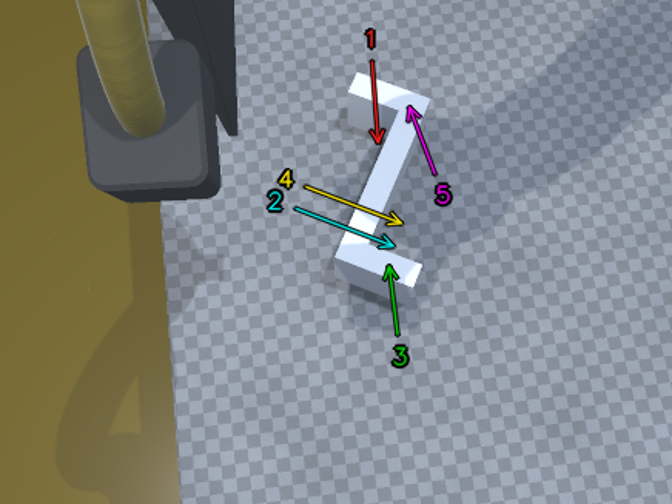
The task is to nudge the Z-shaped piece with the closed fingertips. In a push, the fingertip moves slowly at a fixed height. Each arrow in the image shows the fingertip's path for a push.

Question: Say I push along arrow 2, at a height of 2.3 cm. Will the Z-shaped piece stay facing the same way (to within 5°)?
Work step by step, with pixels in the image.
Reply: The push goes from (295, 208) to (393, 245).
In the image, it goes mostly right.
The center of mass is at (382, 189). Projected to the push's height, it's at (382, 184).
The push's line passes below the center of mass.
Pushing right, below the center of mass, turns it counterclockwise.
Answer: No.
